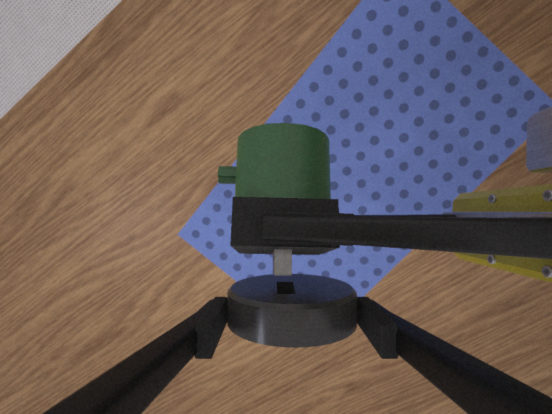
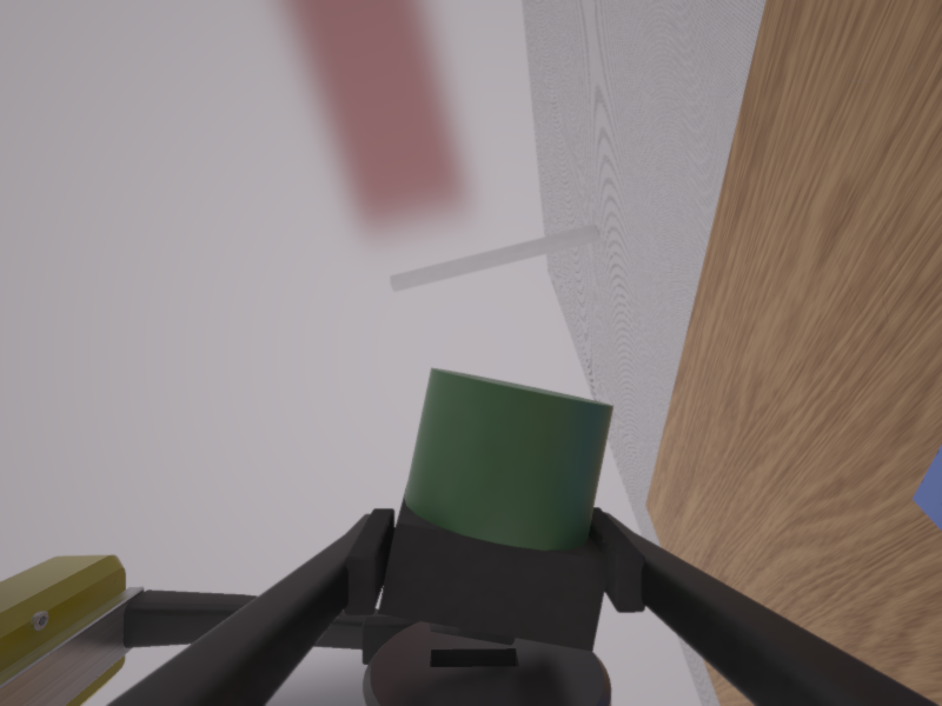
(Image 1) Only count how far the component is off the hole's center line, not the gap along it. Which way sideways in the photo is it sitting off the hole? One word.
left
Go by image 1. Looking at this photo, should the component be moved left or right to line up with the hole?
It should be moved right.
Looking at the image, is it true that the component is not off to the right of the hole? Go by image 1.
Yes
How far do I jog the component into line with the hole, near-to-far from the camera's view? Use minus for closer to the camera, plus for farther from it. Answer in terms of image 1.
+0.9 mm
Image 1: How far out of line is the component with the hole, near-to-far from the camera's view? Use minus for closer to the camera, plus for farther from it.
-0.9 mm
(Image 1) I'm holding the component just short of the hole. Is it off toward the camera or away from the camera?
It's off toward the camera.
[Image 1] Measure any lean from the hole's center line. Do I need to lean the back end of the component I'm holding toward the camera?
Yes.
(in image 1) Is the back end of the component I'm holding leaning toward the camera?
No.
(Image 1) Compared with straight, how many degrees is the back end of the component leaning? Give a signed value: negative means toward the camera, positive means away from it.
+12°
